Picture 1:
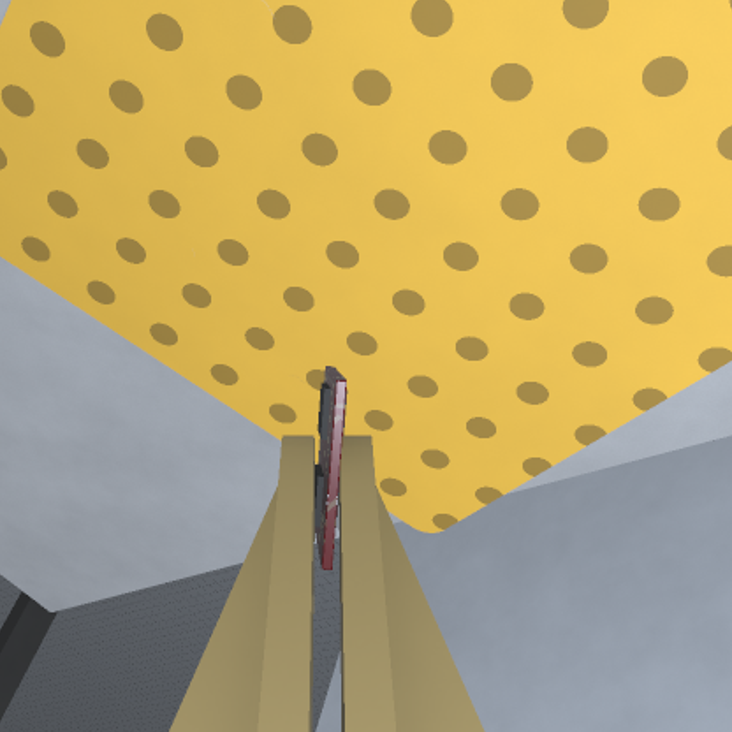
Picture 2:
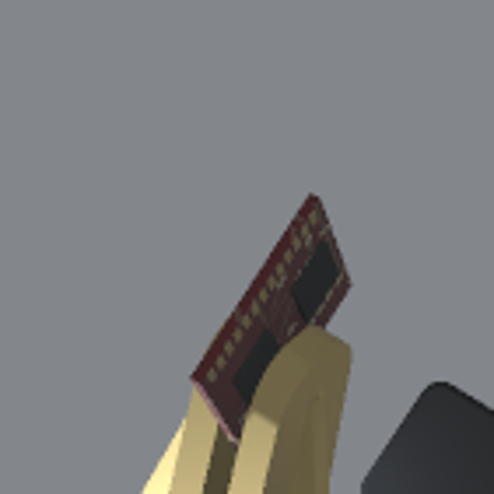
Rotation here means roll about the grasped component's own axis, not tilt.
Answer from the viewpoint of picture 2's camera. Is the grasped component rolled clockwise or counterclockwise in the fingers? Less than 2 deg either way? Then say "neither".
Counterclockwise
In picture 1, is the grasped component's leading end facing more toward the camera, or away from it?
Away
